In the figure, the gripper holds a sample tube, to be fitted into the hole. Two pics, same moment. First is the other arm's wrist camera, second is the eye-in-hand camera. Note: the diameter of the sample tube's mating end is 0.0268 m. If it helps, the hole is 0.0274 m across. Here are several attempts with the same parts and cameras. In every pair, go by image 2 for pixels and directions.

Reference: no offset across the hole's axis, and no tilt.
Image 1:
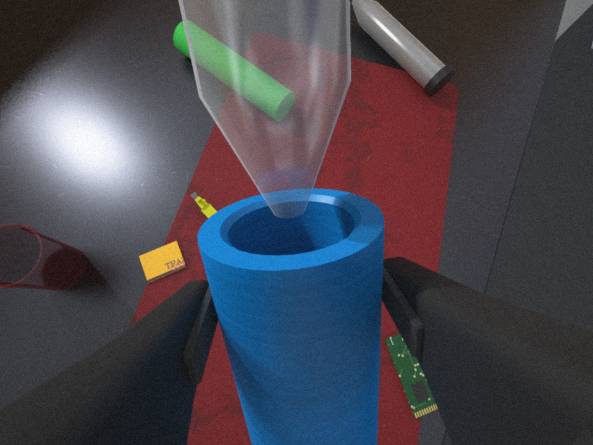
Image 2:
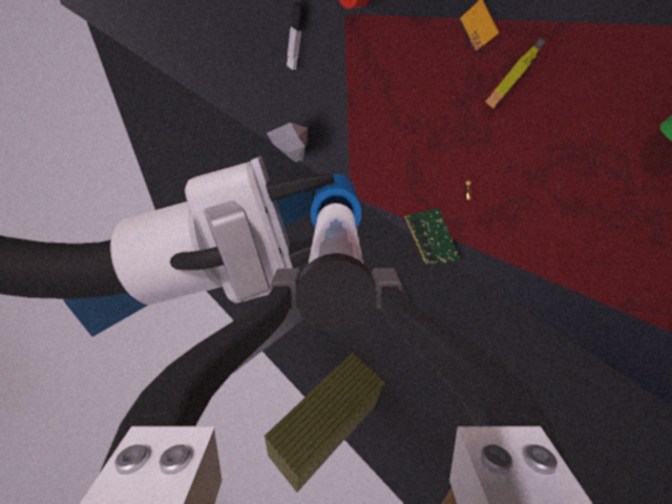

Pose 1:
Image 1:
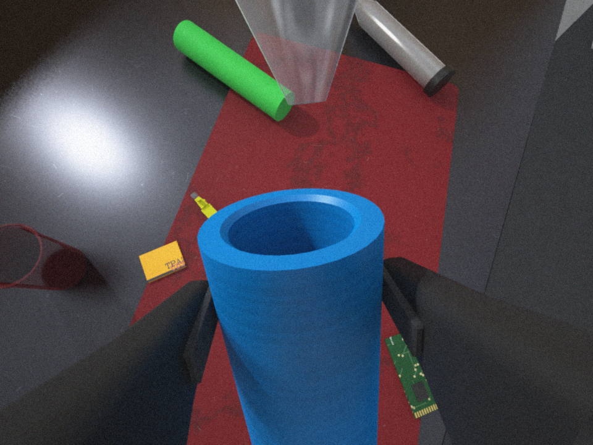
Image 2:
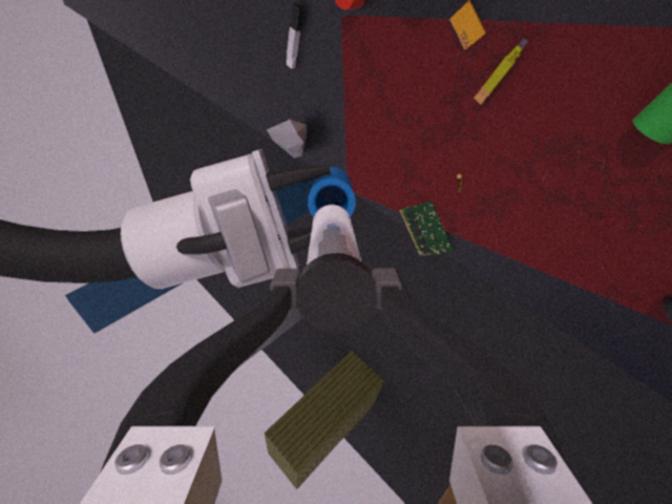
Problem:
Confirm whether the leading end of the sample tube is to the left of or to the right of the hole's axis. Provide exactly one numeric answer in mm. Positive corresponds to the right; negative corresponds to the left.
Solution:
0.1

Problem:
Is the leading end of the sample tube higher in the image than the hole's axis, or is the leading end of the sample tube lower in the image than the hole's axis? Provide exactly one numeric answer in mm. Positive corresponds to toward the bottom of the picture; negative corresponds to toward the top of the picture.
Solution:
5.6
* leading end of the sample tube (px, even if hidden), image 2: [331, 216]
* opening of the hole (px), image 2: [331, 202]
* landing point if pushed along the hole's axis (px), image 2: [331, 209]
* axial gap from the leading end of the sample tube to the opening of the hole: 22.9 mm
